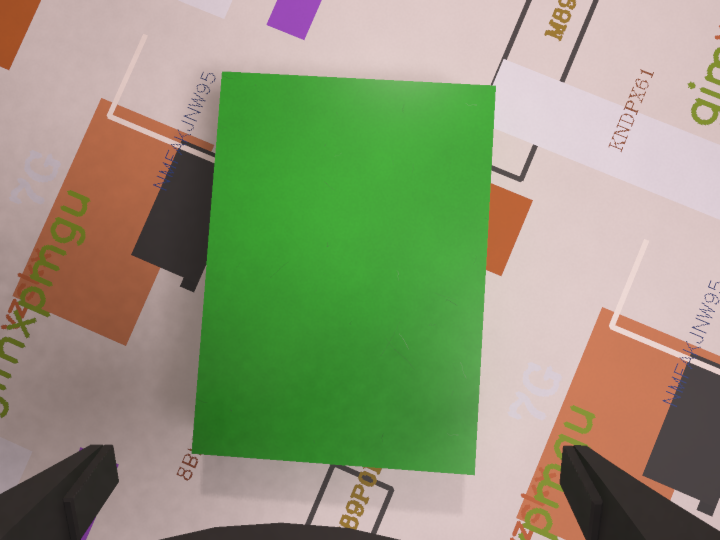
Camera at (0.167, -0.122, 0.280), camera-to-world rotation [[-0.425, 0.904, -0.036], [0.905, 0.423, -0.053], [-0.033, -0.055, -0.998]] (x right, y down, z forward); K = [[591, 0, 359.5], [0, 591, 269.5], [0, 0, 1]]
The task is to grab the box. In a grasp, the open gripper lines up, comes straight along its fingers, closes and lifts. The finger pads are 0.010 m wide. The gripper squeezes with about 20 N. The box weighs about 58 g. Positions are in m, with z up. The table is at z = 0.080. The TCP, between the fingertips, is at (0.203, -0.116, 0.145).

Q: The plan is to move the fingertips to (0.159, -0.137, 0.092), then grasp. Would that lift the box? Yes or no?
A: Yes

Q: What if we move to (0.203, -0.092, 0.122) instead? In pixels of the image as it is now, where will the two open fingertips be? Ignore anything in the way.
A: (234, 478) and (618, 480)

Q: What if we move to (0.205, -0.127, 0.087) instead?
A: (162, 404) and (470, 404)

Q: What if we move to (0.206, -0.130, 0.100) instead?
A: (137, 408) and (466, 408)

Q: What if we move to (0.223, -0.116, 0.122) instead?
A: (124, 504) and (502, 506)

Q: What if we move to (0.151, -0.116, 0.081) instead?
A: (268, 270) and (566, 268)

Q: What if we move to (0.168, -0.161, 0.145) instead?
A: (14, 238) and (443, 234)

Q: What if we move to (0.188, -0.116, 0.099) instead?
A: (205, 376) and (534, 375)
